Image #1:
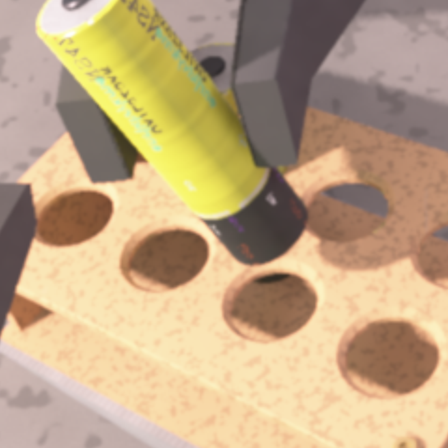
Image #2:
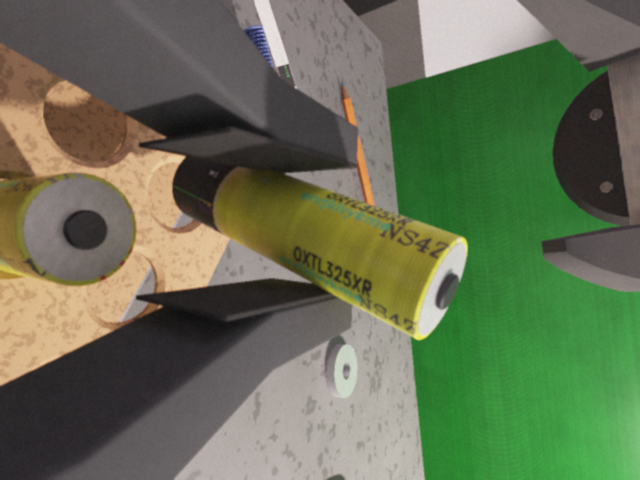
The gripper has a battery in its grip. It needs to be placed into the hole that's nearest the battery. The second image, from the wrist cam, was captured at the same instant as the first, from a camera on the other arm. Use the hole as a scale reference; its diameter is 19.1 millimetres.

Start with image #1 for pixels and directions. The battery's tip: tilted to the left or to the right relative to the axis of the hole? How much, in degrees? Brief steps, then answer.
Tip at (269, 230)
50 mm back along its center line: (131, 60)
If it were straight, that would be at (212, 42)
The difference has a component of 83.3 px to the left
At about 5.78 px/mm, that's 83.3 / 5.78 = 14.4 mm
Its rear end leans asin(14.4 / 50) = 17° that way, so its tip points to the right
So: right, 17°
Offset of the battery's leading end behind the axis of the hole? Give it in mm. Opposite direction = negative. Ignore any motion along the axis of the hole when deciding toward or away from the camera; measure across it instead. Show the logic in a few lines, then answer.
Image #1: tip at (269, 230), hole at (272, 299)
Image #2: tip at (203, 183), hole at (180, 195)
Let g be the gap along the axis, d the offset away from image #1's camera, and s the offset to the right in image #1
s ≈ 3.6 mm
In image #1 it looks 13.4 mm out along the axis: 0.63 g + 0.78 d - 0.01 s = 13.4
In image #2 it looks 5.7 mm out along the axis: 0.59 g - 0.79 d - 0.14 s = 5.7
Solving: g = 16.1 mm, d = 4.2 mm
So: +4.2
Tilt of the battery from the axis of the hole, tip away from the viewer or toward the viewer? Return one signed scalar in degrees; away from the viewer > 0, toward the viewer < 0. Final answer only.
-6
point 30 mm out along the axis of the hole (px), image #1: (242, 205)
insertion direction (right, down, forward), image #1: [0.17, 0.68, 0.72]
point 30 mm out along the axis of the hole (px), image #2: (256, 192)
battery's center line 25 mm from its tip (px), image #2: (272, 214)
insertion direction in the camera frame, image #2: [-0.82, -0.04, 0.57]
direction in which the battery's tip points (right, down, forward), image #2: [-0.76, -0.35, 0.55]
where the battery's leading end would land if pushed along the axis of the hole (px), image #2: (165, 185)
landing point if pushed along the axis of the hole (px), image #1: (284, 279)
